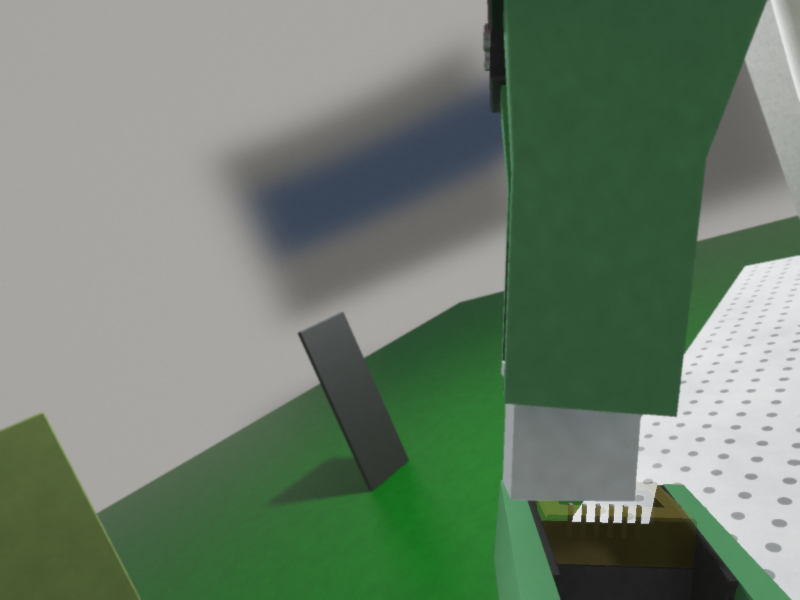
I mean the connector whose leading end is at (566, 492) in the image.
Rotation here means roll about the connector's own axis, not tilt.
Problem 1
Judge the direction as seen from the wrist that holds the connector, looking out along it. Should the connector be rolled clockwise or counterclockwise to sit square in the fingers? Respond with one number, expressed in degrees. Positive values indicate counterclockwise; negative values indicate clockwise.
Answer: -12
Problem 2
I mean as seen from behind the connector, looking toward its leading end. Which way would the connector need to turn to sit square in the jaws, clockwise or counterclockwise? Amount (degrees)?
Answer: 12° clockwise
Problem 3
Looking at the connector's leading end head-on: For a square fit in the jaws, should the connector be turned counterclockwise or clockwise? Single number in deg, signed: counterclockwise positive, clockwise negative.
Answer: 12
